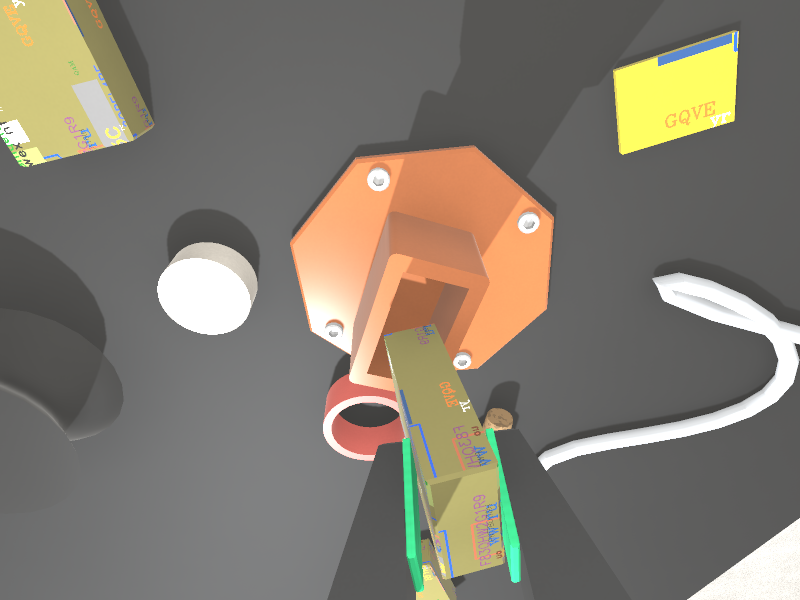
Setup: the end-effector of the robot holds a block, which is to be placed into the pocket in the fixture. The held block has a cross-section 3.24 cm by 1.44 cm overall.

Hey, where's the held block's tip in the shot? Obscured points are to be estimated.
(416, 373)
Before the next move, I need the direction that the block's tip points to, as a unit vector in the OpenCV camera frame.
[-0.18, -0.48, 0.86]
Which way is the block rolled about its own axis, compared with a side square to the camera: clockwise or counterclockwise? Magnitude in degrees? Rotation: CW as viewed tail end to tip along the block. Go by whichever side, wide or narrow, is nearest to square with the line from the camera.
Clockwise, 7°
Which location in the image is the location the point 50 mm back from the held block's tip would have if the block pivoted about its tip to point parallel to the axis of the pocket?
(429, 531)
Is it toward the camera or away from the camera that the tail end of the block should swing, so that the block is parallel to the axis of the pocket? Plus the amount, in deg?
Away, 3°
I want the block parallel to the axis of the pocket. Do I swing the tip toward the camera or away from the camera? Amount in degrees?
Toward, 3°
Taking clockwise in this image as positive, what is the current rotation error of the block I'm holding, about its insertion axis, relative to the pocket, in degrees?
-25°
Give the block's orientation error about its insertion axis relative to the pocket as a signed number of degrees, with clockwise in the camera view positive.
-25°
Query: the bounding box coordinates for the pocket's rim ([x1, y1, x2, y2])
[366, 271, 469, 386]
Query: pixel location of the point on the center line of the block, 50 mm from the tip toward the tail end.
(466, 518)
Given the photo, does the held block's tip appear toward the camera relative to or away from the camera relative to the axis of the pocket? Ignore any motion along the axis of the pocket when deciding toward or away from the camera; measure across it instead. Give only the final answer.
Away
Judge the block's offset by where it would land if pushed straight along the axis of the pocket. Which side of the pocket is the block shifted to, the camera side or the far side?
The far side, 11.0 mm.
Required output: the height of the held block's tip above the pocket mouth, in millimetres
4.6 mm
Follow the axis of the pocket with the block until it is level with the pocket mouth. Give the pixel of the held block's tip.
(415, 363)
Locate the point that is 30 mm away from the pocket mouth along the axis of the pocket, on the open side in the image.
(422, 408)
